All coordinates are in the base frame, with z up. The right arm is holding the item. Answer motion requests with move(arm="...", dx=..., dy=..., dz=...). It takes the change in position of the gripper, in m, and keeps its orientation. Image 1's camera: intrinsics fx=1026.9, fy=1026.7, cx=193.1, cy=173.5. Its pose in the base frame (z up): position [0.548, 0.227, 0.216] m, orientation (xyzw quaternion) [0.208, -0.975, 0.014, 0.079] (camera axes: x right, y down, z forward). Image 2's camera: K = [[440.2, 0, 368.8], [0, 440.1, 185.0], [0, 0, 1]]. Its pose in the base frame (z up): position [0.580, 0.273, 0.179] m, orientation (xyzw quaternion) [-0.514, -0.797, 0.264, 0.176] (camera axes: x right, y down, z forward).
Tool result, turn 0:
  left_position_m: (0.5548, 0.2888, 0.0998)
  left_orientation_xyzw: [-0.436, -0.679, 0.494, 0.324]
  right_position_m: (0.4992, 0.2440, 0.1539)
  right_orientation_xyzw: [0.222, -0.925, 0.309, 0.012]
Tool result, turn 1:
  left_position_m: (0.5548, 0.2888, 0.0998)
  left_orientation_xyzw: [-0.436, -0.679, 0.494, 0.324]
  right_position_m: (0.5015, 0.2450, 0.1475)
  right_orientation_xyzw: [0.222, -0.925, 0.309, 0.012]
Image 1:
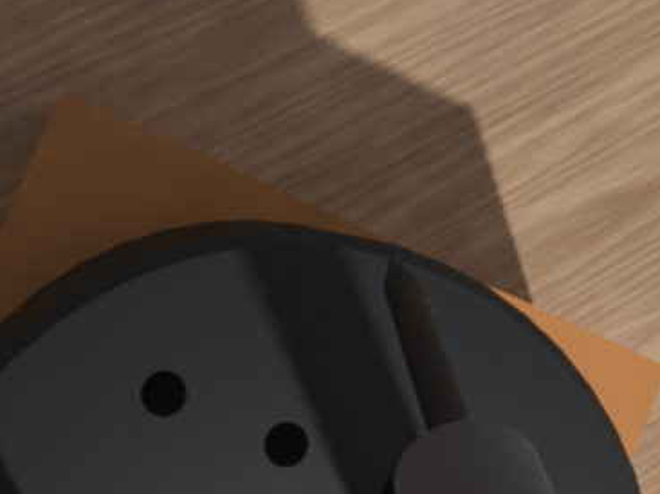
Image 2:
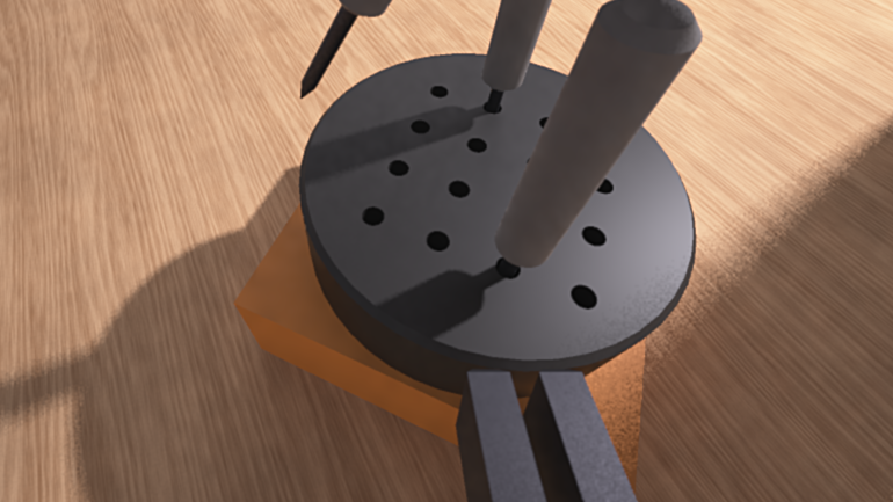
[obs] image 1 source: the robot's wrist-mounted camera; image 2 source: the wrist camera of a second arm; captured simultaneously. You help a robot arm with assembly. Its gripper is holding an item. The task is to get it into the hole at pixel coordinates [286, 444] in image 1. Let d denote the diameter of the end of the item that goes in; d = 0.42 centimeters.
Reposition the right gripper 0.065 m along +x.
move(arm="right", dx=0.0650, dy=0.0000, dz=0.0000)

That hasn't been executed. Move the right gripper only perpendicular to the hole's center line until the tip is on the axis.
move(arm="right", dx=-0.0039, dy=0.0284, dz=0.0000)
